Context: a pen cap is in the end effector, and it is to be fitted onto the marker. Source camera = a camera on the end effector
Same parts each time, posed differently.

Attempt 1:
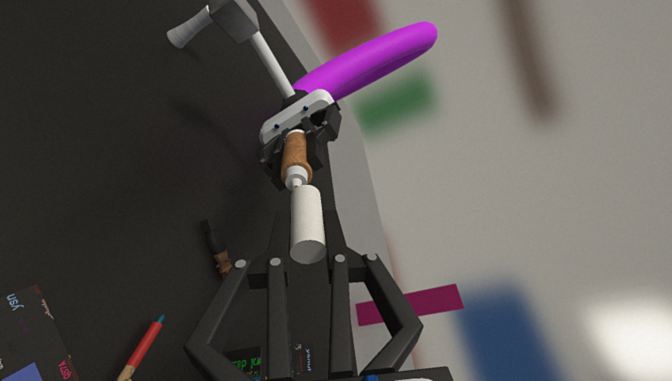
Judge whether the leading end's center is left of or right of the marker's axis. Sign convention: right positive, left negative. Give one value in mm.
6.4
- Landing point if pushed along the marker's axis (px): (305, 194)
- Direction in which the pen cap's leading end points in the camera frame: [-0.13, -0.61, 0.78]

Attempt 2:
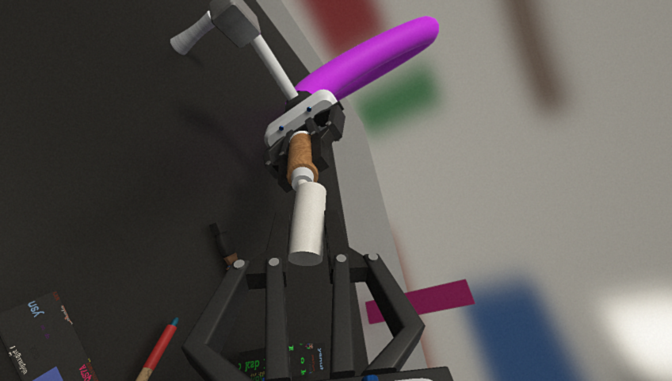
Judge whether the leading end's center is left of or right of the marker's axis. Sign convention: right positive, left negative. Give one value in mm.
5.8
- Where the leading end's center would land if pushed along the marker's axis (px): (311, 188)
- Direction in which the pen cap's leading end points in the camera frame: [0.01, -0.78, 0.62]
